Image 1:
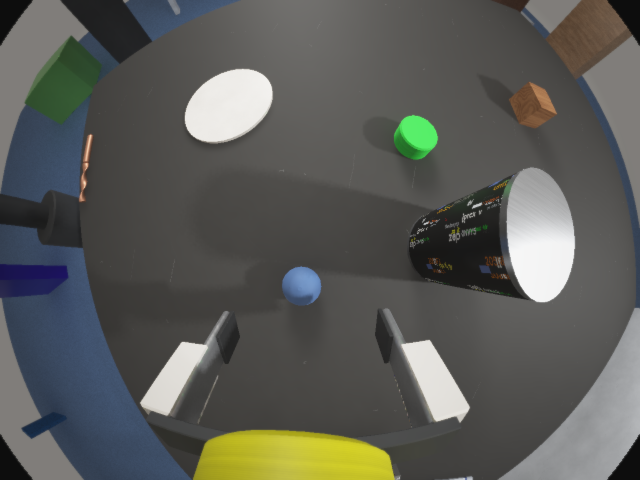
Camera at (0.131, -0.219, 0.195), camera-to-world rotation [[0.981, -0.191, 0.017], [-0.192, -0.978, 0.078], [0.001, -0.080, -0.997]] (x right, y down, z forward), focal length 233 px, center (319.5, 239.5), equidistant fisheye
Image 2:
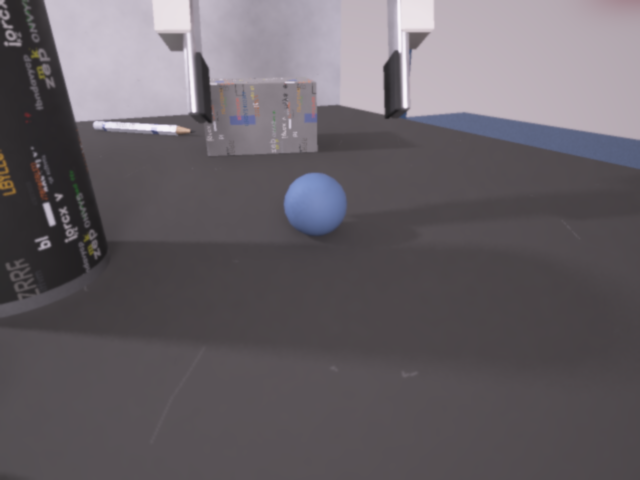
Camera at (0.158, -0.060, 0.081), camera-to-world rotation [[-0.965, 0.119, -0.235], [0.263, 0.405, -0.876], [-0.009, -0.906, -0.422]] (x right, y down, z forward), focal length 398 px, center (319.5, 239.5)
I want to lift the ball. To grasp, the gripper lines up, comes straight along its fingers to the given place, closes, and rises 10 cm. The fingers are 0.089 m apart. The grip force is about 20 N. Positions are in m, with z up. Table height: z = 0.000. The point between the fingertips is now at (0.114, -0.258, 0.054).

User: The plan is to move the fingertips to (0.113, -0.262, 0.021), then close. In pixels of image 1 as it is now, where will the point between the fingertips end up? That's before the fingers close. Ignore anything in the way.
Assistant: (307, 317)

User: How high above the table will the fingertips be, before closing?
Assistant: 0.021 m

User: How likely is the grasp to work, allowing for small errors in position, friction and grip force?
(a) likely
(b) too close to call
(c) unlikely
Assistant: c

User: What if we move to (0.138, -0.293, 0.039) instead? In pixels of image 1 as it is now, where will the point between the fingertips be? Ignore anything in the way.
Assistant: (350, 358)

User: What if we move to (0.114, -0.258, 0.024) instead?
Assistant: (307, 314)
